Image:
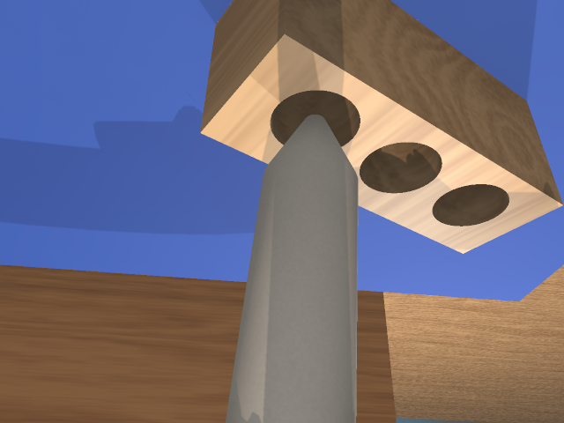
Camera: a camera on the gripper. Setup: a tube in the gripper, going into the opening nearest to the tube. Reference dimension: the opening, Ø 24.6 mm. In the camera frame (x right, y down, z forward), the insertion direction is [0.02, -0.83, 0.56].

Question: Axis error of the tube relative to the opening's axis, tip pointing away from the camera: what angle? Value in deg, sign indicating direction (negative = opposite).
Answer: 2.6

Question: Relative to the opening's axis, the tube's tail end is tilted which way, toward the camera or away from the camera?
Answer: Toward

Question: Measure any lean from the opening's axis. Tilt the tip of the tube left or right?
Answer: Left

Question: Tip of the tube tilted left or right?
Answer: Right

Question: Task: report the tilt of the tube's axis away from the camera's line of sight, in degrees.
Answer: 43.7 degrees

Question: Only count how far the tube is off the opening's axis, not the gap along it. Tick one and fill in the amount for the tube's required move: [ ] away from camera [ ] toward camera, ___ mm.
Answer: Away from camera, 1.0 mm

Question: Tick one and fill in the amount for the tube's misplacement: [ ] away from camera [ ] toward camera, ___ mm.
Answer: Toward camera, 1.0 mm

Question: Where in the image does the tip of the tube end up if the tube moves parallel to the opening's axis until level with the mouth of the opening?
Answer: (315, 121)

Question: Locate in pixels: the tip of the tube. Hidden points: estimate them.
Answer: (315, 122)

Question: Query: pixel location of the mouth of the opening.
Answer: (315, 124)

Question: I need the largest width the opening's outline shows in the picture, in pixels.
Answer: 90 px

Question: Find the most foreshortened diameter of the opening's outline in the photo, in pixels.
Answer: 63 px

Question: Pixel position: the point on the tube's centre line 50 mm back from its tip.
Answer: (301, 285)

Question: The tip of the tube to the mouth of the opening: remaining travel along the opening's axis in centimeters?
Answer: 0.04 cm

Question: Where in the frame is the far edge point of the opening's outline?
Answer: (315, 153)

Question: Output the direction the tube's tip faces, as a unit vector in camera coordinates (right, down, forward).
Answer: [0.09, -0.80, 0.59]
